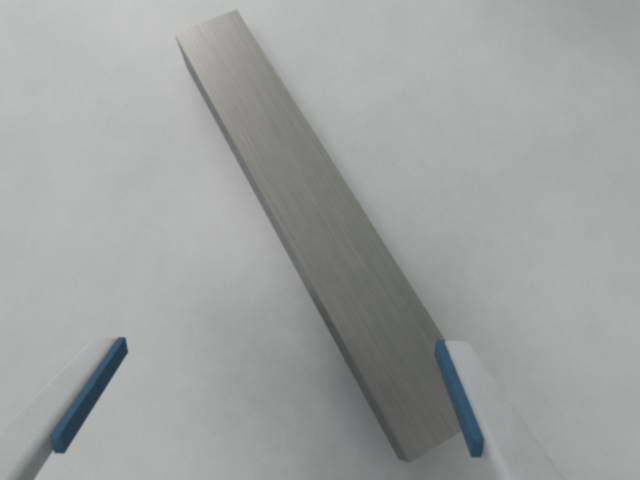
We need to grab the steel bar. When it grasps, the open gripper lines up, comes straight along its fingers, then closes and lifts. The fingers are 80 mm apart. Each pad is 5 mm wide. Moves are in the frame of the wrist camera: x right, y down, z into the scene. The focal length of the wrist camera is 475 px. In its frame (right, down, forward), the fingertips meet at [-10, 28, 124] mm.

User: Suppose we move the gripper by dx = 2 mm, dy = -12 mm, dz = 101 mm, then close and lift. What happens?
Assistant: A finger hits the steel bar on the way in.

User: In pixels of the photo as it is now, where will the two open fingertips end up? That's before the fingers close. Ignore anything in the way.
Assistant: [218, 272] and [387, 273]

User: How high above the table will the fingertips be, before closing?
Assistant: 7 mm
